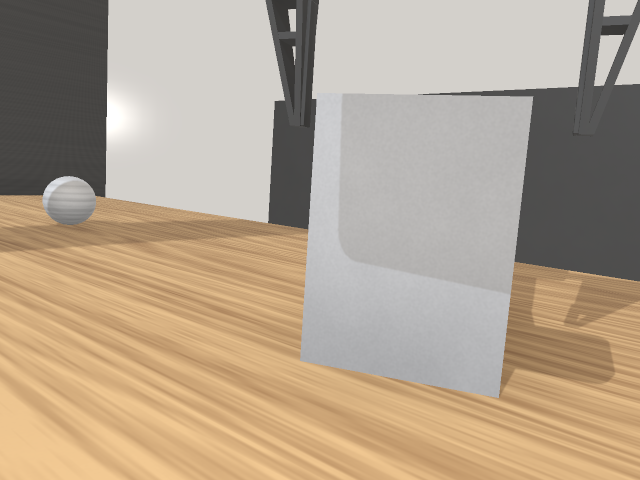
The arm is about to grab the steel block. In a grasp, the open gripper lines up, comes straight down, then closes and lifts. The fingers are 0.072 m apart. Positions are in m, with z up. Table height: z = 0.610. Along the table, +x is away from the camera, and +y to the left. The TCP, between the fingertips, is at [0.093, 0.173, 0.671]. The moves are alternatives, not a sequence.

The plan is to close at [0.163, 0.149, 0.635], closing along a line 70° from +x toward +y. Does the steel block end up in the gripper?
No.

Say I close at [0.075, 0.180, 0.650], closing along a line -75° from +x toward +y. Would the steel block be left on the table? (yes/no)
yes

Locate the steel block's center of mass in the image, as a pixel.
[431, 225]
